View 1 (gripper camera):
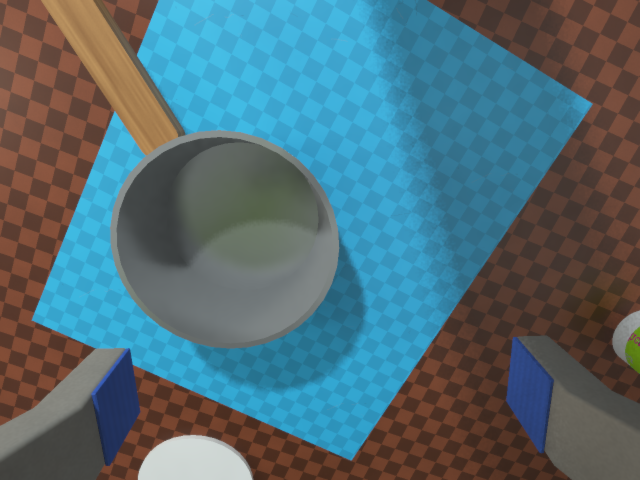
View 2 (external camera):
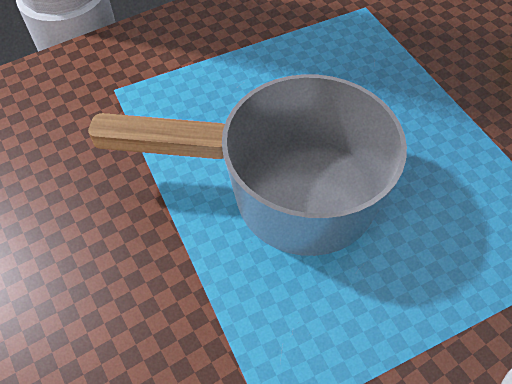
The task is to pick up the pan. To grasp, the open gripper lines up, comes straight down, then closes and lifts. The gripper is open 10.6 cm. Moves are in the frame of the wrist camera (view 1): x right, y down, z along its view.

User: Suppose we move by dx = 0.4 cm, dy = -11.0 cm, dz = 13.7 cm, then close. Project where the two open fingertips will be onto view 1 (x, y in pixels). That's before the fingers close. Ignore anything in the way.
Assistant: [237, 120] and [418, 115]

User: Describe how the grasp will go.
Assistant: A finger hits the pan on the way in.

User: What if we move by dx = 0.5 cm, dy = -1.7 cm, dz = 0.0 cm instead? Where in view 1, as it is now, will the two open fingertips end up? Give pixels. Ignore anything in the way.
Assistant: [154, 320] and [527, 309]

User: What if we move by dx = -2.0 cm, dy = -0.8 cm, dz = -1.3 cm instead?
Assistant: [35, 364] and [450, 352]

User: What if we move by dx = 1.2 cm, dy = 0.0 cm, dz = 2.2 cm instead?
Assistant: [198, 360] and [518, 350]

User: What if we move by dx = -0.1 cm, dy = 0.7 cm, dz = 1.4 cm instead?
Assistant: [151, 390] and [488, 380]

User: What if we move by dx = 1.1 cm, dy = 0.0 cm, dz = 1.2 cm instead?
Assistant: [186, 368] and [527, 358]

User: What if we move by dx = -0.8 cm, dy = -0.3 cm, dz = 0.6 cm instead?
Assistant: [118, 362] and [475, 351]

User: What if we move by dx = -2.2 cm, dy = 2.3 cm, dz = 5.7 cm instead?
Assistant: [138, 394] and [397, 386]
